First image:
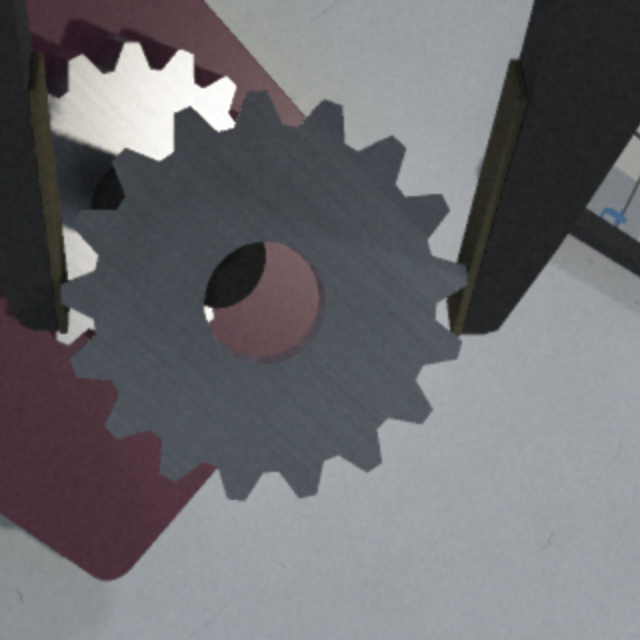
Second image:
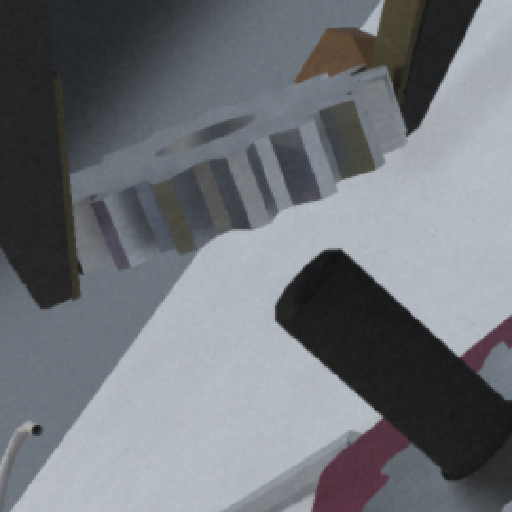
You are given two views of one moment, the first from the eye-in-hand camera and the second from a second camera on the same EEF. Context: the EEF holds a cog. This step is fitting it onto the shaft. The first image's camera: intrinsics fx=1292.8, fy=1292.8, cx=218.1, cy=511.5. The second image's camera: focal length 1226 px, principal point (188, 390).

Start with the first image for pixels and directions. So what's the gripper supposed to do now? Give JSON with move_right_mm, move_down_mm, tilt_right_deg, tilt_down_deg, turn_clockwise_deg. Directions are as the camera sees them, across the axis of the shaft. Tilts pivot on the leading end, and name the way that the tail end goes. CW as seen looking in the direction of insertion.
{"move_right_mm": 2.2, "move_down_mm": -0.2, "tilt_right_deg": 23, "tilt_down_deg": 14, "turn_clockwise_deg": 0}

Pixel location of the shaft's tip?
(226, 264)

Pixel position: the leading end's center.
(261, 298)

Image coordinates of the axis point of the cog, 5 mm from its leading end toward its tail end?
(263, 301)

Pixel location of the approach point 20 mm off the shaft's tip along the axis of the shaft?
(291, 305)

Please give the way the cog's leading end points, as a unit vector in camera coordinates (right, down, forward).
[-0.02, -0.23, 0.97]

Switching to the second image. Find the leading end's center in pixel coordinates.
(230, 196)

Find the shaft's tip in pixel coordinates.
(302, 280)

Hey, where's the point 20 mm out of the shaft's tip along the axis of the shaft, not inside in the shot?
(197, 185)

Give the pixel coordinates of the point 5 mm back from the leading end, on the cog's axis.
(218, 163)

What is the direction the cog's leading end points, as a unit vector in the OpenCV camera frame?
[0.35, 0.88, 0.31]

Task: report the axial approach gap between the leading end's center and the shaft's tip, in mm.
15.4 mm

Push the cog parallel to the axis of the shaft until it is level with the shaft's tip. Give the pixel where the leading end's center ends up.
(310, 269)

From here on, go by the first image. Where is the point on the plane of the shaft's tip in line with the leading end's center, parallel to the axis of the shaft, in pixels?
(213, 267)

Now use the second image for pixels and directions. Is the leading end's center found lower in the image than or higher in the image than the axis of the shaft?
Higher

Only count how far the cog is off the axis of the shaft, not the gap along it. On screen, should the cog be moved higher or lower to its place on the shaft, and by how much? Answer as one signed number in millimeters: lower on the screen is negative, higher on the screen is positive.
-1.9 mm
